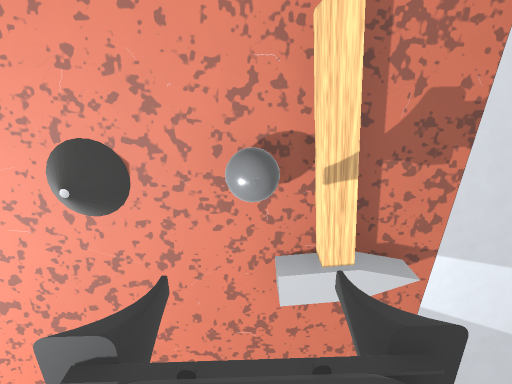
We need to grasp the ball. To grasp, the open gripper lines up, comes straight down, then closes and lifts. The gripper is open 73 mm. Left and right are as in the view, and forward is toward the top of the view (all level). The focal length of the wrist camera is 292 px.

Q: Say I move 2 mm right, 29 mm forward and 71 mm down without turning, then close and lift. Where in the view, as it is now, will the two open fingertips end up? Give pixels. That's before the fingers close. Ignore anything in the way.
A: (195, 172) and (311, 170)

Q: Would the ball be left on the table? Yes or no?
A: No
